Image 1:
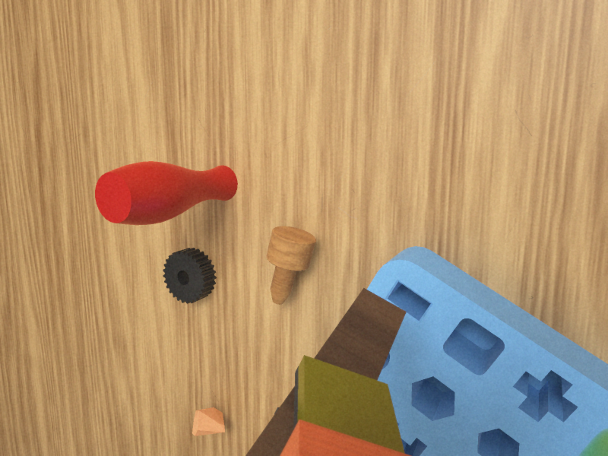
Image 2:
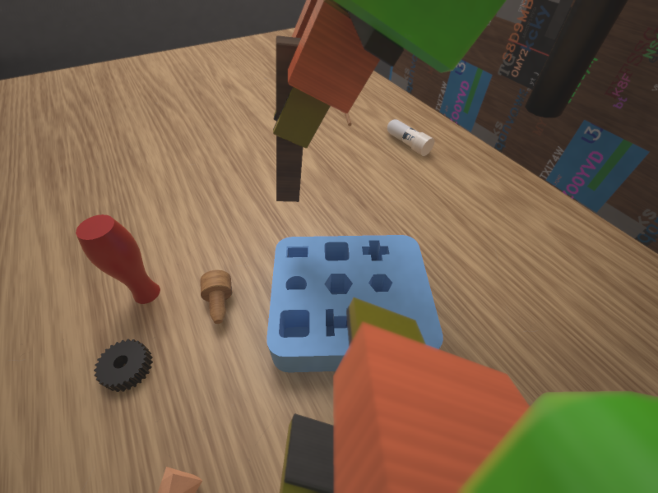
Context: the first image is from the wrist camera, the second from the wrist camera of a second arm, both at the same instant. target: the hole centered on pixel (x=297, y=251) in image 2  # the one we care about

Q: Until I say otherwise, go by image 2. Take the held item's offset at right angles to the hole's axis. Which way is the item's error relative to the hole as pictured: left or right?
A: Left

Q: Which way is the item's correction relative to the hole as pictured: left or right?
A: Right

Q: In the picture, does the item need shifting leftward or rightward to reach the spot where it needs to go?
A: It needs shifting rightward.

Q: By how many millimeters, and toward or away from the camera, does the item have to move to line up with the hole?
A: 11.3 mm toward the camera.

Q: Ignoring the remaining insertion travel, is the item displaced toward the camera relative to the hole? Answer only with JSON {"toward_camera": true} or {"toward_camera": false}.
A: {"toward_camera": false}

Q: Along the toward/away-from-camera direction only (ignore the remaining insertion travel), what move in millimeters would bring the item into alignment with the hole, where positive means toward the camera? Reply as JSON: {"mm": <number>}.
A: {"mm": 11.3}

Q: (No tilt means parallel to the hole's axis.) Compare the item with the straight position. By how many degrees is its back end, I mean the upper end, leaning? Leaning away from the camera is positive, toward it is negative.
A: -2°

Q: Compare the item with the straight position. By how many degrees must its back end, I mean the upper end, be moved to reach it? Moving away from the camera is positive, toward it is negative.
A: +2°

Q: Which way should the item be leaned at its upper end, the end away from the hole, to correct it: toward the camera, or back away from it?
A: Back away from it

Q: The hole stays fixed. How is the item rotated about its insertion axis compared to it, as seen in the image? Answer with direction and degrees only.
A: counterclockwise 4 degrees

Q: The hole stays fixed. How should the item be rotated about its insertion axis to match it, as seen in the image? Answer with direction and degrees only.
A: clockwise 4 degrees

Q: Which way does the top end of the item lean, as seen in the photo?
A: Right

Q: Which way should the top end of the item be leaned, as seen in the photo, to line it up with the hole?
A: Left
